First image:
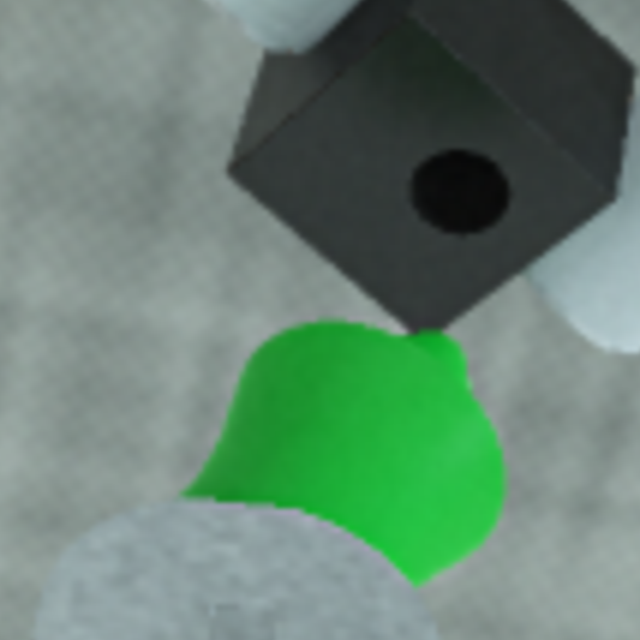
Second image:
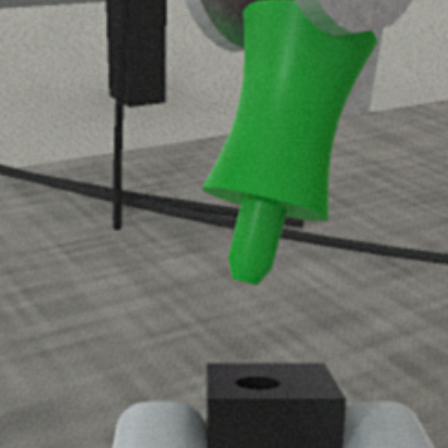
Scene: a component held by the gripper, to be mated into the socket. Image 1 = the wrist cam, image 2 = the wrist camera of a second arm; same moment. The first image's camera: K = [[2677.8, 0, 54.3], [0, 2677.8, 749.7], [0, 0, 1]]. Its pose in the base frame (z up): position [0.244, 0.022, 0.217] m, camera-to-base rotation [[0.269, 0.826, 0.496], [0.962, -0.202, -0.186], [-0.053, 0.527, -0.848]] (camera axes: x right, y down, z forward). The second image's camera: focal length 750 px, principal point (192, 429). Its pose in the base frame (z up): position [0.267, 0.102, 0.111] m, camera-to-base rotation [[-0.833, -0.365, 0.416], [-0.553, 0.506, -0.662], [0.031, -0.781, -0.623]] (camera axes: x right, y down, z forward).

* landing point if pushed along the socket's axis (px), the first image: (466, 225)
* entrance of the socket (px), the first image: (459, 192)
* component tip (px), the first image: (438, 357)
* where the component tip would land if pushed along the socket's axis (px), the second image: (242, 380)
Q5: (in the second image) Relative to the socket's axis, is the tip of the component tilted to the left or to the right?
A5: left
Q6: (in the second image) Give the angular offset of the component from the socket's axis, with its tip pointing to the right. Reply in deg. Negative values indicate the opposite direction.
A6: -13
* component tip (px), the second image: (245, 282)
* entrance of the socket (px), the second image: (257, 383)
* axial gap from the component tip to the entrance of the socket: 14.2 mm
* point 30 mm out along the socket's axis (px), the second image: (264, 161)
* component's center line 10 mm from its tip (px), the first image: (370, 444)
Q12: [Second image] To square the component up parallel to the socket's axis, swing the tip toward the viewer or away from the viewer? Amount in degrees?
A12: away, 10°
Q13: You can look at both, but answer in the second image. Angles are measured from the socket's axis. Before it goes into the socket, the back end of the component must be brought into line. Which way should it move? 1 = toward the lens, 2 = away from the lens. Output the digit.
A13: 1
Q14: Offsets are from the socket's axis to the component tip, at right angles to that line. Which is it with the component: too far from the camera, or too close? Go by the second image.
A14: Too far from the camera, 1.2 mm.
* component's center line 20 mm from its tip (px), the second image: (282, 134)
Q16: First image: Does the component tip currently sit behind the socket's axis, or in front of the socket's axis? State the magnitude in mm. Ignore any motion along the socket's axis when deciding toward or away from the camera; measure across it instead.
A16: behind, 2.3 mm
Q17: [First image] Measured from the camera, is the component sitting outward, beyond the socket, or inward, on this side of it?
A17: Outward
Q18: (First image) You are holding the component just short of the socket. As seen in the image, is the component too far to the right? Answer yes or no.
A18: Yes
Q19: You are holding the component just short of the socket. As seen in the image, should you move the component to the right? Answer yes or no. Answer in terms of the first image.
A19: No
